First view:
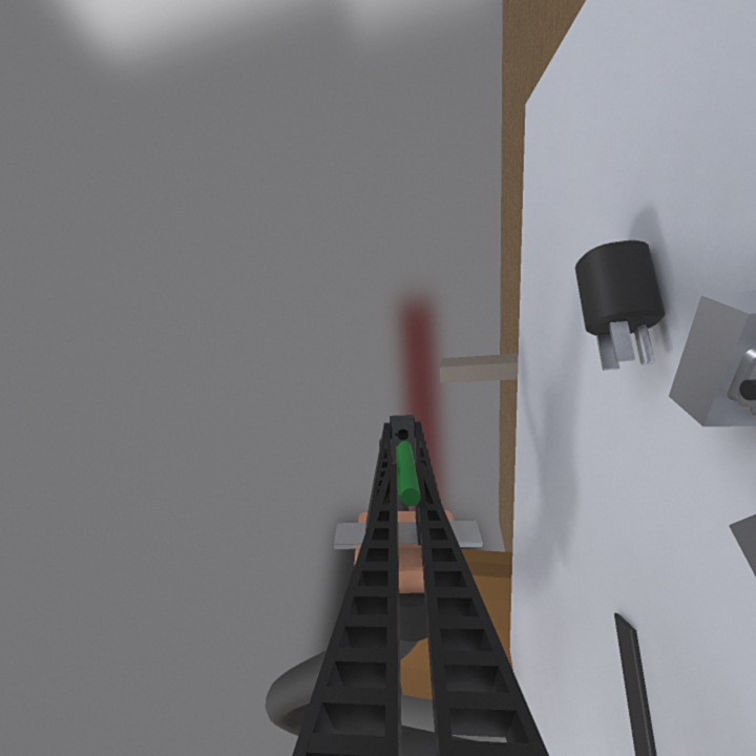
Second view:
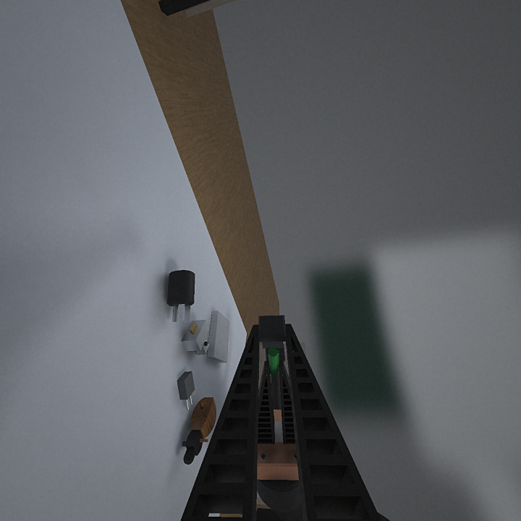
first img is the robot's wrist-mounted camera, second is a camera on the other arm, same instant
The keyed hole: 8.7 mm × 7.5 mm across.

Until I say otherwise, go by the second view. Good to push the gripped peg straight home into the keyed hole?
Yes. It's lined up and straight, so slide it straight in.
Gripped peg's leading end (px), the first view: (404, 447)
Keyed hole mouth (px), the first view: (403, 434)
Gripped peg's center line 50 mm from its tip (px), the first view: (409, 488)
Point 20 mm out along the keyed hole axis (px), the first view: (404, 444)
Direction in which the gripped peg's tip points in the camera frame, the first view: [0.05, -0.12, 0.99]
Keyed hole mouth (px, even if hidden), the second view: (272, 339)
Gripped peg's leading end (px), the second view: (272, 352)
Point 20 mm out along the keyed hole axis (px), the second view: (272, 349)
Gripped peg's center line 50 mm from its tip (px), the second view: (273, 369)
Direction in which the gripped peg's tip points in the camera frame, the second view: [-0.06, -0.65, -0.76]
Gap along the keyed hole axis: 25 mm
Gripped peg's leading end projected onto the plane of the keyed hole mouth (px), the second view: (272, 339)
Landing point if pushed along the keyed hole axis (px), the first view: (403, 434)
